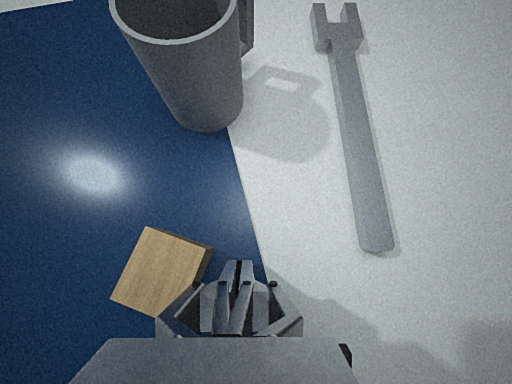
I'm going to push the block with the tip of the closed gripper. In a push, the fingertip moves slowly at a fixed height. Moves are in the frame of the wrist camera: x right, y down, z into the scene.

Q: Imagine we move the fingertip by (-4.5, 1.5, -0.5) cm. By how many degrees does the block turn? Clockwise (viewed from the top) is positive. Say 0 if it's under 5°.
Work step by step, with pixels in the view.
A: The push goes from (239, 274) to (179, 296).
In the view, it goes mostly left.
The center of mass is at (168, 270).
The push's line passes below the center of mass.
Pushing left, below the center of mass, turns it clockwise.
Answer: 28
